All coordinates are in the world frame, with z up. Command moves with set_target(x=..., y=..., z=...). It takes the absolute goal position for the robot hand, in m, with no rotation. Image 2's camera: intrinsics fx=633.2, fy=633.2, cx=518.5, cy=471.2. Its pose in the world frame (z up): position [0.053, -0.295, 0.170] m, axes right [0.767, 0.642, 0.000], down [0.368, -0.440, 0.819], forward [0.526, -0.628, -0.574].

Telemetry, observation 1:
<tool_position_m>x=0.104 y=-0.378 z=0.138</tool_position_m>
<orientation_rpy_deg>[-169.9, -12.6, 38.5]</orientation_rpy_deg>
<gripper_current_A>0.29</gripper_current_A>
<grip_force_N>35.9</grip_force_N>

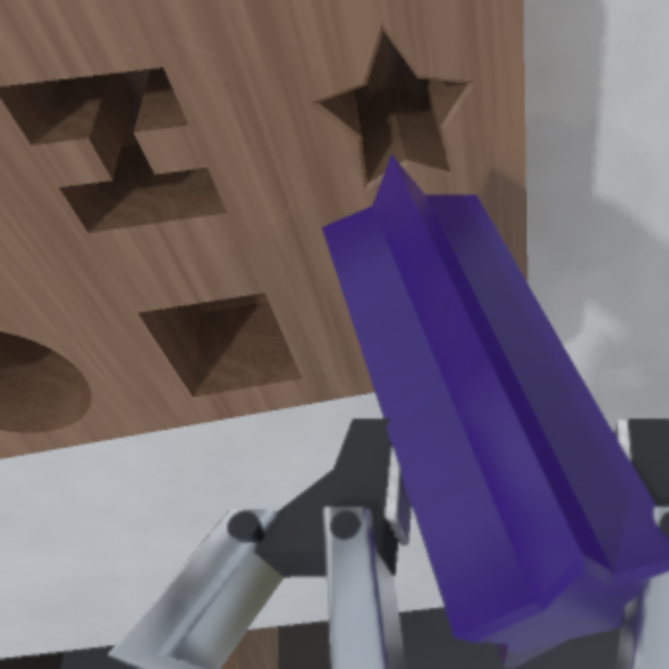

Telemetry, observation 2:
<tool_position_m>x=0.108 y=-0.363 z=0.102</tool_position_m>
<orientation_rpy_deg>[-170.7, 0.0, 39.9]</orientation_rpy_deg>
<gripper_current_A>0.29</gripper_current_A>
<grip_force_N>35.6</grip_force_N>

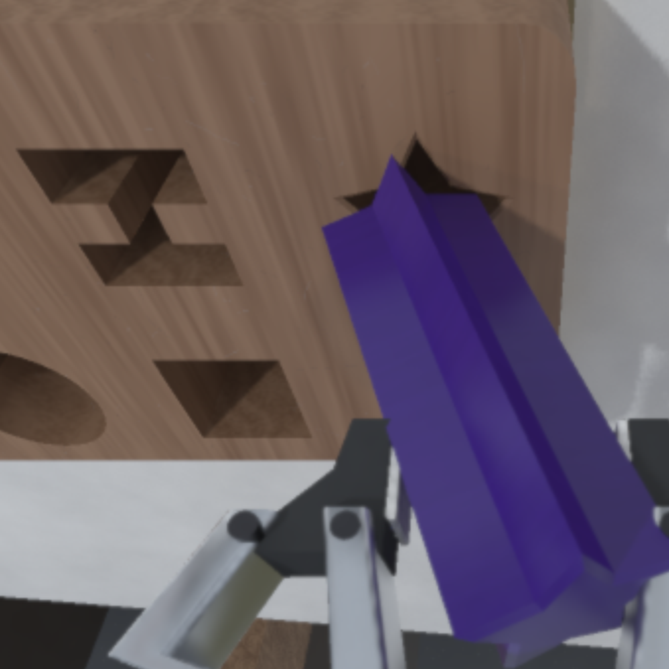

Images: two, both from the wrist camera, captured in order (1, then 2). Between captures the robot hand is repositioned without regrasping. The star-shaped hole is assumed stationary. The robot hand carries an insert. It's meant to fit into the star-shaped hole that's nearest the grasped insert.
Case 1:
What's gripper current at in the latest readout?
0.29 A

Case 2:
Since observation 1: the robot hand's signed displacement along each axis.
x=0.004 y=0.015 z=-0.036

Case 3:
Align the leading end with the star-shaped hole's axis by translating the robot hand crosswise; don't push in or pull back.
set_target(x=0.113, y=-0.362, z=0.102)
